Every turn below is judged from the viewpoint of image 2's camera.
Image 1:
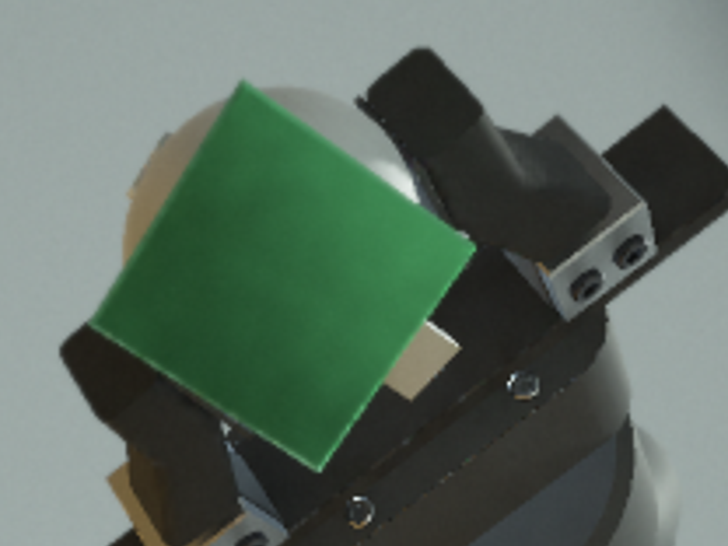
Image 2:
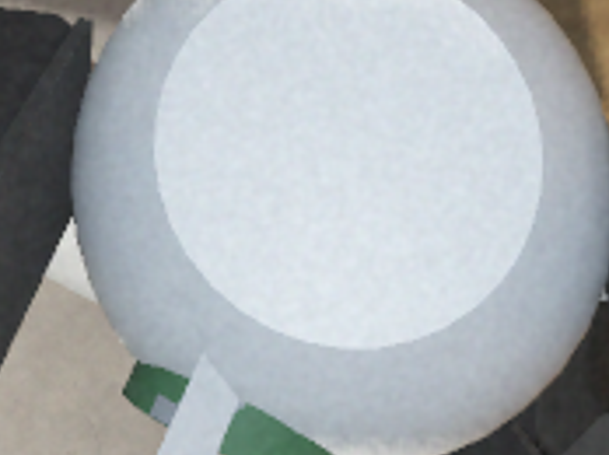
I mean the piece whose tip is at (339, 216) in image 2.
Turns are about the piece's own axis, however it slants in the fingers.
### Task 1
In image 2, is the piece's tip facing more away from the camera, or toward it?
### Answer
Away
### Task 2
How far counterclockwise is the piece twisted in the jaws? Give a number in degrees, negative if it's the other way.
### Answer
-17
